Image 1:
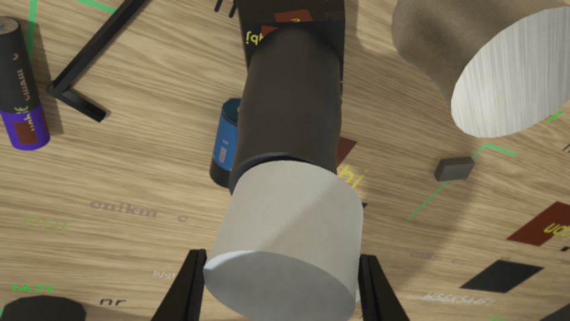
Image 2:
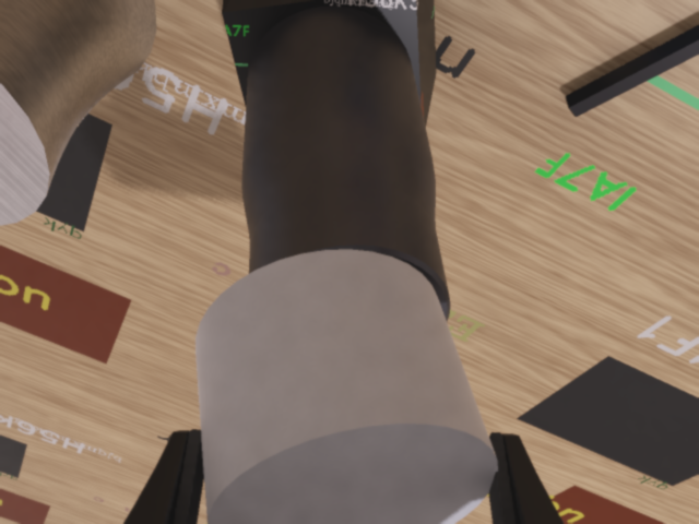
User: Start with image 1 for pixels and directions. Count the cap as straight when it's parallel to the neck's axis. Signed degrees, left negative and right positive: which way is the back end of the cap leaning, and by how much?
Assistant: -8°
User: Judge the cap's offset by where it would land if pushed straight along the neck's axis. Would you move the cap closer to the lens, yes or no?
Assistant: Yes
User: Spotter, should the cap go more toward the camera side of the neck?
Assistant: Yes
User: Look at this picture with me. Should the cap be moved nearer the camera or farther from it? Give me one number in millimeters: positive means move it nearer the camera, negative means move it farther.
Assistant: +1 mm
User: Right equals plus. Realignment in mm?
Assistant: -5 mm
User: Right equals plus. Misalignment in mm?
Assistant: 5 mm
